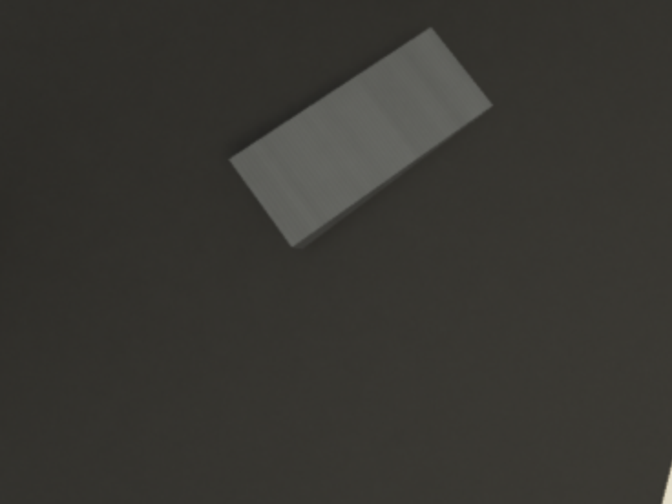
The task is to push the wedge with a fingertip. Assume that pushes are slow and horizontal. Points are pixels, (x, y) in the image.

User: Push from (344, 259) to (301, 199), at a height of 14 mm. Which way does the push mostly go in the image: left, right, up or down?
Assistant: up

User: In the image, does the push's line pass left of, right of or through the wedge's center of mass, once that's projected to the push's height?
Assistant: Left of it

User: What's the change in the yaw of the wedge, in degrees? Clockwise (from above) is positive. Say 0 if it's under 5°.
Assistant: 20
